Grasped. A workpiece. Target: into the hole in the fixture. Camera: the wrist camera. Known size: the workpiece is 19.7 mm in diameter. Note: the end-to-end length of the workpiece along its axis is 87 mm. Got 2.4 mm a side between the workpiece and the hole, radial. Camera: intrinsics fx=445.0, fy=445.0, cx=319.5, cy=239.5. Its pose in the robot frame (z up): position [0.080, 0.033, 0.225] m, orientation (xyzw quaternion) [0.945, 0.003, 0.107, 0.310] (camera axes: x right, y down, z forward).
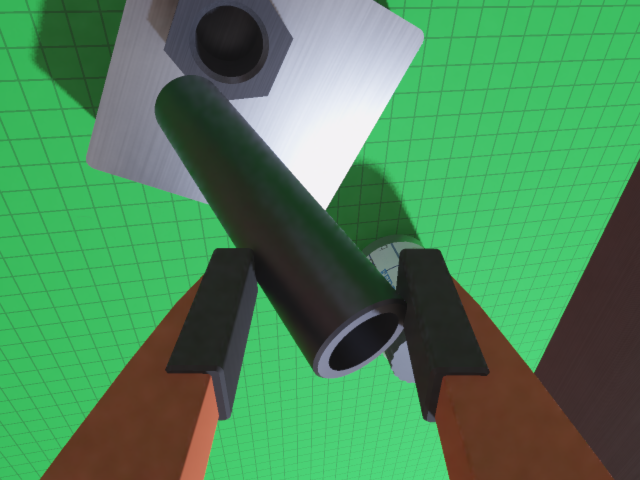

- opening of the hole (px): [229, 44]
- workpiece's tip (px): [189, 108]
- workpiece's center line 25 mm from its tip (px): [223, 153]
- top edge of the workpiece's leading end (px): [185, 75]
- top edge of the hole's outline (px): [225, 6]
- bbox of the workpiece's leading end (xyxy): [154, 75, 222, 139]
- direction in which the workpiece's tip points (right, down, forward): [-0.51, -0.63, 0.59]

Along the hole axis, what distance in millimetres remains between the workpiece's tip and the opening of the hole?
Unclear when looking along the axis: about 37 to 56 mm. A look from the side would help.
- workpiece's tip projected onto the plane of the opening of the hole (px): [193, 64]
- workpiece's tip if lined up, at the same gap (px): [236, 83]
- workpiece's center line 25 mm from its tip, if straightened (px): [187, 145]

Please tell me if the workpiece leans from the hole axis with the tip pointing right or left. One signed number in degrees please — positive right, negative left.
-19

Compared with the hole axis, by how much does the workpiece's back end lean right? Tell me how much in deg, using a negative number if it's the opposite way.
19

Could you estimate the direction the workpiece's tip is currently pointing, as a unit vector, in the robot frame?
[-0.34, 0.13, -0.93]

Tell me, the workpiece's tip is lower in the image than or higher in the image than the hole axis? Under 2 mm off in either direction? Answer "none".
lower

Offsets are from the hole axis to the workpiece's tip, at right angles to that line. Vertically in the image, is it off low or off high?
Low

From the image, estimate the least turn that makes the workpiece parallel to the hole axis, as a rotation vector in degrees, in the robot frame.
[-7, -20, 0]

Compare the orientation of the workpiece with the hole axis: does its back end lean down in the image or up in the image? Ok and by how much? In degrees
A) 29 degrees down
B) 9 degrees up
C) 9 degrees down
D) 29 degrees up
C

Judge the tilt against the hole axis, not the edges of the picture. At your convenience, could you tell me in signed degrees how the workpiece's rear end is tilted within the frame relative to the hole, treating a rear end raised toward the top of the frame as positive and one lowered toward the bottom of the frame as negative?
-9°

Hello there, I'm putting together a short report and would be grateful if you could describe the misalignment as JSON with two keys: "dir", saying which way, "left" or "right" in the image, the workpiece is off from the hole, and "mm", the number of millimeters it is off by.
{"dir": "left", "mm": 13.9}
